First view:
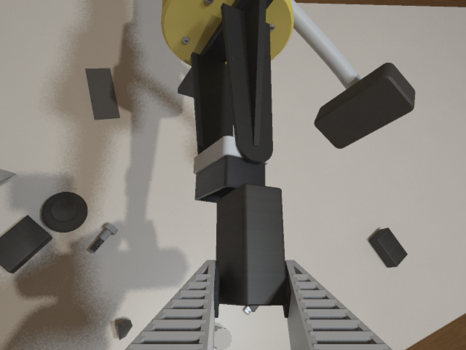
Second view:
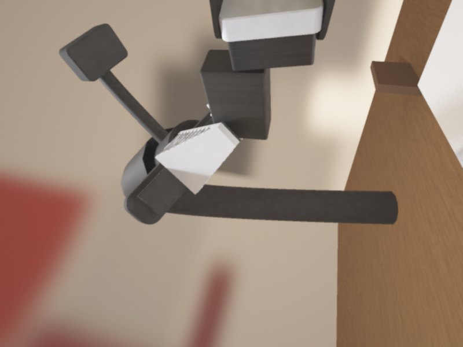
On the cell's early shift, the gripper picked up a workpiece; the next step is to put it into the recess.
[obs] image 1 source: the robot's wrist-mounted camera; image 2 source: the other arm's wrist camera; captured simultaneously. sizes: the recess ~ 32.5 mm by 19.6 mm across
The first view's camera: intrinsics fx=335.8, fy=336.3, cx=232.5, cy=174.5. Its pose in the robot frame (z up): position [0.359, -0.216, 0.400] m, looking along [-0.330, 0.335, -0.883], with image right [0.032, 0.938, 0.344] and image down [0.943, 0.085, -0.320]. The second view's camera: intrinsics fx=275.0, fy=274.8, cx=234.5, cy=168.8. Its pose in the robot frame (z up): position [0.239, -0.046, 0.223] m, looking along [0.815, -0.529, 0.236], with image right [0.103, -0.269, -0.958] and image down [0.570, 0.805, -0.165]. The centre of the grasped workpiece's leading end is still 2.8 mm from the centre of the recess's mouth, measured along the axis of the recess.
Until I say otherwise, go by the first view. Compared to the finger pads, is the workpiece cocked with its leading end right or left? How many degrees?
0°
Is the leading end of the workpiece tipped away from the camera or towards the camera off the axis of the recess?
away
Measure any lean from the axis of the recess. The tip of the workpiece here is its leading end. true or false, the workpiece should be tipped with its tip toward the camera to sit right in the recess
true
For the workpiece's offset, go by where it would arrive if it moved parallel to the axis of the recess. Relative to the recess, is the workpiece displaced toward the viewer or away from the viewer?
Toward the viewer
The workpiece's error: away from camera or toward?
Toward the camera.
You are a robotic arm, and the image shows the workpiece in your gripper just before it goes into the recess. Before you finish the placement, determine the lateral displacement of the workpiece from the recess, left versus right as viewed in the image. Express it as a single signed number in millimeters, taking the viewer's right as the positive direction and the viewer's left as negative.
+9 mm
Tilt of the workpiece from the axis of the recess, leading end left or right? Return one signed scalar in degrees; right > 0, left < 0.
-1
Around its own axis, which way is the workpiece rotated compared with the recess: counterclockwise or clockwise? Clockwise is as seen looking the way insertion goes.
counterclockwise
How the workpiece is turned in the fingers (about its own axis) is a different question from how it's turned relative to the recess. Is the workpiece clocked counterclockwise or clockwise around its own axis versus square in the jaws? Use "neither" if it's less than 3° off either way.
clockwise
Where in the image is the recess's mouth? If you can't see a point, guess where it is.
[228, 196]
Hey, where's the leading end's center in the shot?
[247, 194]
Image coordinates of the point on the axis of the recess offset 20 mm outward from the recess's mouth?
[227, 236]
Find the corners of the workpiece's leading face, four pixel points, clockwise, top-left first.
[217, 200], [244, 183], [280, 188], [249, 203]
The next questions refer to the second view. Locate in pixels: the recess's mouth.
[272, 52]
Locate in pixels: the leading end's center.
[234, 60]
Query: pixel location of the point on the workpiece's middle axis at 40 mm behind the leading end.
[242, 119]
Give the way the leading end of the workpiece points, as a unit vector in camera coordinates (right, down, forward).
[-0.12, -0.55, -0.83]
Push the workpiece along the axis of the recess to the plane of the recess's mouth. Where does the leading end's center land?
[233, 55]
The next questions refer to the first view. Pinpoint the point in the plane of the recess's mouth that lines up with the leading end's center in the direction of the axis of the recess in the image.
[247, 188]
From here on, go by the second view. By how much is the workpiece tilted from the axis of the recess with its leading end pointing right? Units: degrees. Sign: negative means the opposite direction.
2
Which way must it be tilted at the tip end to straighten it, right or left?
left
